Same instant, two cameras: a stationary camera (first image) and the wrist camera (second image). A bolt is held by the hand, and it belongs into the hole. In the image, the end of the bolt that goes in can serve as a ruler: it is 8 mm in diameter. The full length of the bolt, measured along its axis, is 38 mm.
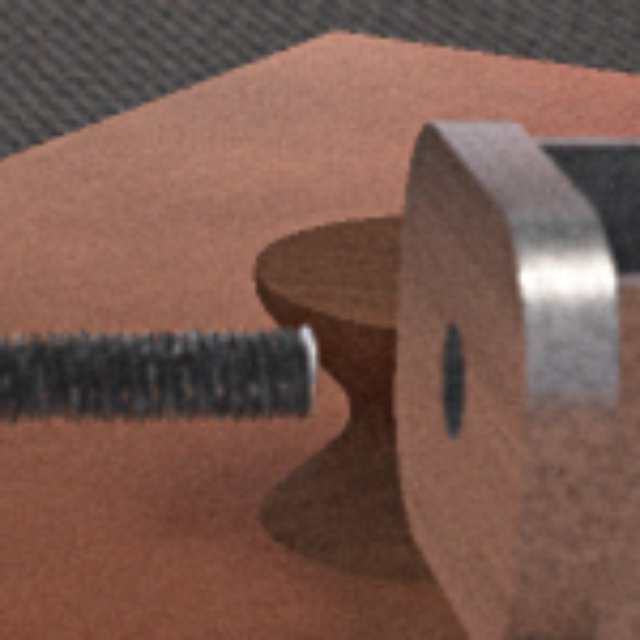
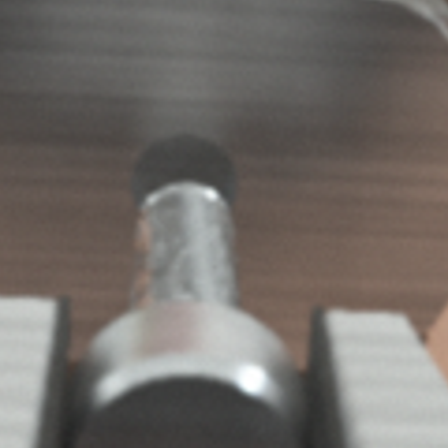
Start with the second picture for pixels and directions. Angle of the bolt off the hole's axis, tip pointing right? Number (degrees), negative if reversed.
0

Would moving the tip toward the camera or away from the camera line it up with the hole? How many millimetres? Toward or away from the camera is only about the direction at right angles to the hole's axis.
away, 0.8 mm

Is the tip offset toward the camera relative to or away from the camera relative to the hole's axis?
toward

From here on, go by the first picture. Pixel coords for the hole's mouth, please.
[453, 382]

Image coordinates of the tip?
[309, 375]

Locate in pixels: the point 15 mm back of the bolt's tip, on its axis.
[124, 377]

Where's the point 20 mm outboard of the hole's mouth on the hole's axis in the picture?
[208, 385]

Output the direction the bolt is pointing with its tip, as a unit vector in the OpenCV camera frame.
[0.99, -0.02, 0.16]

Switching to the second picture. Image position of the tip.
[185, 227]

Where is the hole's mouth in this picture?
[184, 185]

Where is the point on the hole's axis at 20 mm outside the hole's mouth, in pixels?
[184, 277]

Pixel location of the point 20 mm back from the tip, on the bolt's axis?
[185, 336]

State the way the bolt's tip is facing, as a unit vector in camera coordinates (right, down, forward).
[0.00, -0.31, 0.95]

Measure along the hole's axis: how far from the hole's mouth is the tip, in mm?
11.8 mm

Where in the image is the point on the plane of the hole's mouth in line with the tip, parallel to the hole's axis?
[184, 177]

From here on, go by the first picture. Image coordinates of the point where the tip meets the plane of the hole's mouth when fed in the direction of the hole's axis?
[453, 373]
